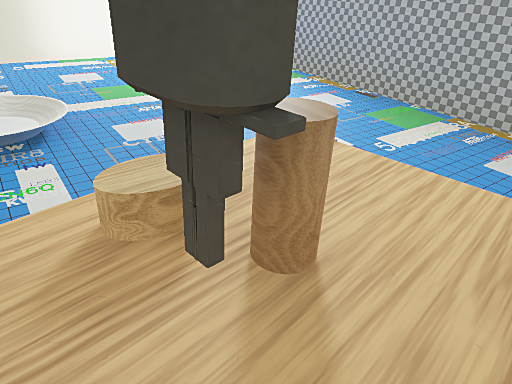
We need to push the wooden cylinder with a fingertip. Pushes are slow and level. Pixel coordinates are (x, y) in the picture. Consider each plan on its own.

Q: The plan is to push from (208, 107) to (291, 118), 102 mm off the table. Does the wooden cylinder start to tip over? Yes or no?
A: Yes

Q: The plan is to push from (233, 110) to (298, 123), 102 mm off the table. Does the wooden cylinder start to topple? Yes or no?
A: Yes
